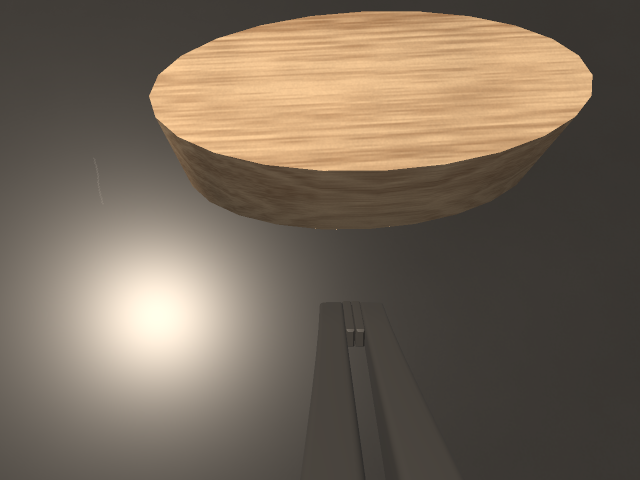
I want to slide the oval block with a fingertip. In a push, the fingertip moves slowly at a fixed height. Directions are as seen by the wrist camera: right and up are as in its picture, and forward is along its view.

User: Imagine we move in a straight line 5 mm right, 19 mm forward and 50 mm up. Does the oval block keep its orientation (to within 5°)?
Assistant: Yes.

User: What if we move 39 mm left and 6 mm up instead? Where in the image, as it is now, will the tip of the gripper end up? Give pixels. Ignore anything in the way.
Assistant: (213, 288)

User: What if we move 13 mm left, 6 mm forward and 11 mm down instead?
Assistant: (305, 341)
